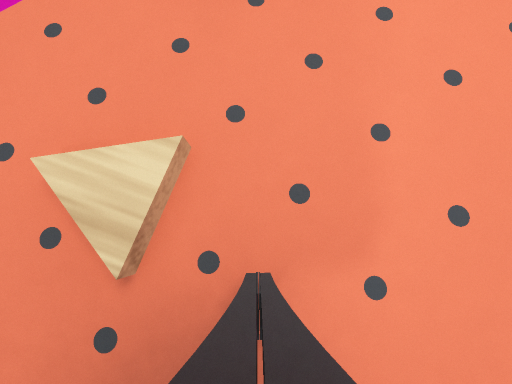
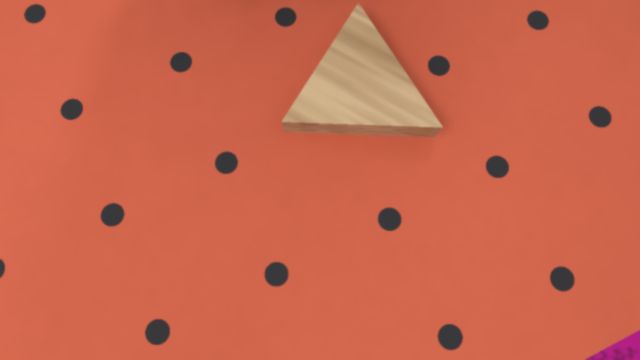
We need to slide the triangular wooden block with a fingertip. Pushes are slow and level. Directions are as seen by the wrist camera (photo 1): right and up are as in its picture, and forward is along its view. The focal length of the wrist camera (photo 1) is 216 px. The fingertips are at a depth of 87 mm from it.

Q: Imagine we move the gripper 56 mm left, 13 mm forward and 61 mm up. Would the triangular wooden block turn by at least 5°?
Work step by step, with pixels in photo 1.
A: The push goes from (258, 291) to (137, 145).
In photo 1, it goes mostly up.
The center of mass is at (119, 190).
The push's line passes right of the center of mass.
Pushing up, right of the center of mass, turns it counterclockwise.
Answer: Yes
